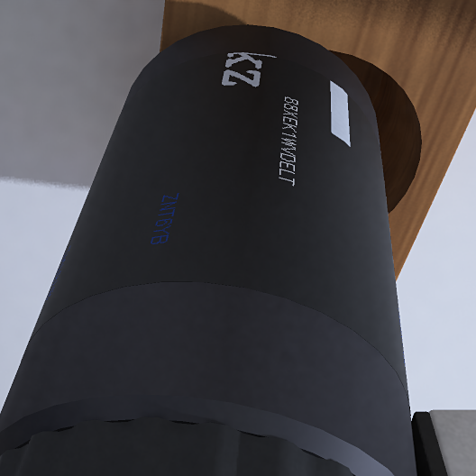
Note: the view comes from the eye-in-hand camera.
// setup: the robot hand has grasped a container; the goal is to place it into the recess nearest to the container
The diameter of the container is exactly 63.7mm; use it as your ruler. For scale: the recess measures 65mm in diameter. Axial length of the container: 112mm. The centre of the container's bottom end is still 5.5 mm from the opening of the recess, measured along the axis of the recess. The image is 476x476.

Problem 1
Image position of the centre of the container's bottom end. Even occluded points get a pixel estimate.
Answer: [247, 142]

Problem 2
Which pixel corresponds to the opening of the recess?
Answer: [297, 163]

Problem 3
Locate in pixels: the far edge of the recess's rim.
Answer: [308, 252]

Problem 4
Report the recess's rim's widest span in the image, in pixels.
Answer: 247 px

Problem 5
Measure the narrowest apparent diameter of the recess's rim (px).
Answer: 201 px

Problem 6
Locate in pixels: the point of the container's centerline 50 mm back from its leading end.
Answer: [227, 285]

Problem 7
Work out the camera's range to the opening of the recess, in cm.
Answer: 18.4 cm

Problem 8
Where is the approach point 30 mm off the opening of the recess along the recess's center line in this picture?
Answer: [311, 236]

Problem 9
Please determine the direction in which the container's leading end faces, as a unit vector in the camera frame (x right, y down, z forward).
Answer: [0.13, -0.67, 0.73]

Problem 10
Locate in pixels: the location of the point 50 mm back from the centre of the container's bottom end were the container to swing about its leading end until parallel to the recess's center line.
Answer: [260, 281]

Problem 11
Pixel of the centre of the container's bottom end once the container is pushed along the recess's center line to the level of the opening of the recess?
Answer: [246, 130]

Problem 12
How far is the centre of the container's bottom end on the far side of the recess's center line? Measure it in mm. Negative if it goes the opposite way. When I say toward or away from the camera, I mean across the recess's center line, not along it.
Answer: -12.7

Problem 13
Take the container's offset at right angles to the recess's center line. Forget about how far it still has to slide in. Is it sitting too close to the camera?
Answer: Yes

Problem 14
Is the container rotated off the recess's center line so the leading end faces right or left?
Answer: Right

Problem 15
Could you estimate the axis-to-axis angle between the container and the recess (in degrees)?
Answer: 7.5°
